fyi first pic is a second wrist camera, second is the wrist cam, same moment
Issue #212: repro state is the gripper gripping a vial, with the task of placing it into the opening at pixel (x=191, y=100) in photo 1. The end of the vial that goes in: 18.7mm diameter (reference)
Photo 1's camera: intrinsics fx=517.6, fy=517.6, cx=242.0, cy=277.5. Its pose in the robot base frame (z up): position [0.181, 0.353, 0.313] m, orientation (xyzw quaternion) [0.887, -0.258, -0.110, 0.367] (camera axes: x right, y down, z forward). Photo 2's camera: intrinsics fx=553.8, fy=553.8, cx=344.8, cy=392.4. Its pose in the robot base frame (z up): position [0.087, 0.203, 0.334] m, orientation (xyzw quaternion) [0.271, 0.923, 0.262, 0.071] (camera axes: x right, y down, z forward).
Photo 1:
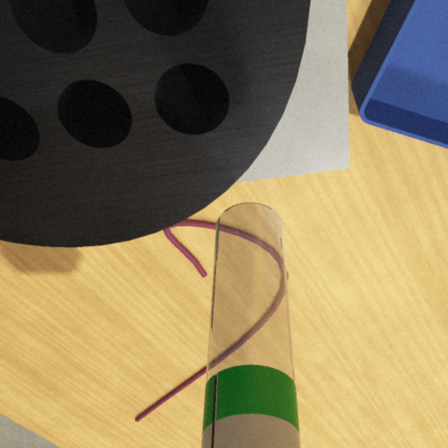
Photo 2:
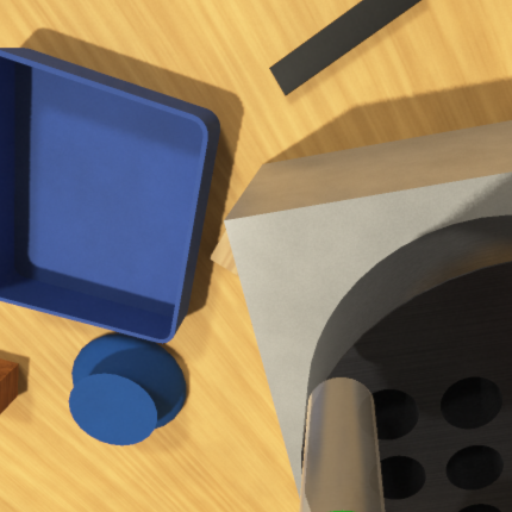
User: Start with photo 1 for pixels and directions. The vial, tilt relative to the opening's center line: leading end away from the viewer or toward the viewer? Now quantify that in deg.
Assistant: 0°
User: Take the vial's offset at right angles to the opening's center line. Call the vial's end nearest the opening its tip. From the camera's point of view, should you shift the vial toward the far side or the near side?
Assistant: The near side
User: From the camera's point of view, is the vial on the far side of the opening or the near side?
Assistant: The far side
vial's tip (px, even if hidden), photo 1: [249, 227]
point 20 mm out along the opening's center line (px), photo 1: [186, 137]
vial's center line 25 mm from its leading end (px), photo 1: [249, 292]
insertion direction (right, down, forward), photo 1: [0.01, -0.71, 0.71]
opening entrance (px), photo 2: [388, 415]
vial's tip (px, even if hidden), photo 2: [341, 404]
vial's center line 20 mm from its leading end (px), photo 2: [341, 446]
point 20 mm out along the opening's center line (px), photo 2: [393, 450]
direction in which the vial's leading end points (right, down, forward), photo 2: [-0.01, -0.52, 0.85]
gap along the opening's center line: 28.4 mm
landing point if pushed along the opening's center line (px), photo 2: [340, 357]
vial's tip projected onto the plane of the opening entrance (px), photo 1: [249, 169]
